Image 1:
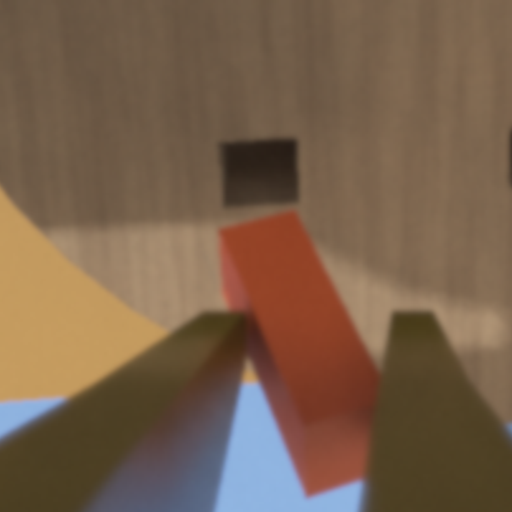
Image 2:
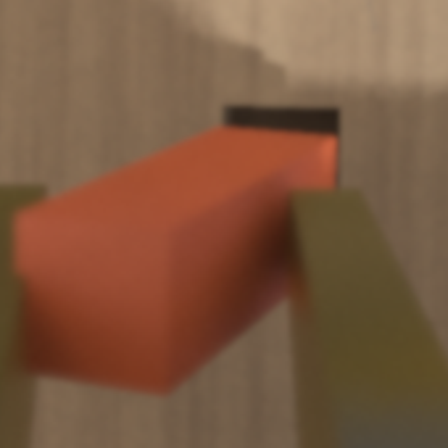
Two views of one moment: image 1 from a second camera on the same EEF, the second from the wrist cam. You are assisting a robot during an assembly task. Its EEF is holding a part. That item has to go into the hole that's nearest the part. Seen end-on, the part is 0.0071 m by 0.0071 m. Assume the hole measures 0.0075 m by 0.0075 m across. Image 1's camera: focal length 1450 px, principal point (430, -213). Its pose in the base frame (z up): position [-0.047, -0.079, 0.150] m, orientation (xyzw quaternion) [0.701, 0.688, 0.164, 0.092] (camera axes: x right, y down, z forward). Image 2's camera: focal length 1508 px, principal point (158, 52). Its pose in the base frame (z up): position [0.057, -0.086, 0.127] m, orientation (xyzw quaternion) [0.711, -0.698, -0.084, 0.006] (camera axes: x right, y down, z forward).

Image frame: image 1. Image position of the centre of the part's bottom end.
(258, 251)
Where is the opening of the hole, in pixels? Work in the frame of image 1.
(259, 173)
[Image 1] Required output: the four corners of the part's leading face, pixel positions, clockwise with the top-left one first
(218, 228), (295, 209), (297, 273), (222, 293)
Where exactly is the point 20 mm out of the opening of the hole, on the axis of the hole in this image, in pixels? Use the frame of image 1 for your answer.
(257, 317)
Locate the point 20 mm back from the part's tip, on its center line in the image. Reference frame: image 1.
(331, 408)
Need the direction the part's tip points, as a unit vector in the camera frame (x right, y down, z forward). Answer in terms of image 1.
[-0.38, -0.33, 0.86]
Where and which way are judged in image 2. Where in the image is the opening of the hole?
(280, 164)
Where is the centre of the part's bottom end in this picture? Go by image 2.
(274, 192)
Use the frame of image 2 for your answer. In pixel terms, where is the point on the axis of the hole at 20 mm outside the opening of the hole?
(267, 242)
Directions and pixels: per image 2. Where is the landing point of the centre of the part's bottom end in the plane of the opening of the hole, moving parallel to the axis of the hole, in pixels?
(280, 156)
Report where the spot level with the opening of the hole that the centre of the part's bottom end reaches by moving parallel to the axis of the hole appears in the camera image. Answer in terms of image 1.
(259, 178)
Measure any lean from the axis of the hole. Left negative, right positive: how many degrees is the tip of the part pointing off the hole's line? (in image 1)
-17°
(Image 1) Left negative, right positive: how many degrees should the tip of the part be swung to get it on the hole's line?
17°
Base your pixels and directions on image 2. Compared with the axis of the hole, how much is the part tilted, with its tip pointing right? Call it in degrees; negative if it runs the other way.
+17
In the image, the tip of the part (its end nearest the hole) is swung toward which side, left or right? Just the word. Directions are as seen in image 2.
right
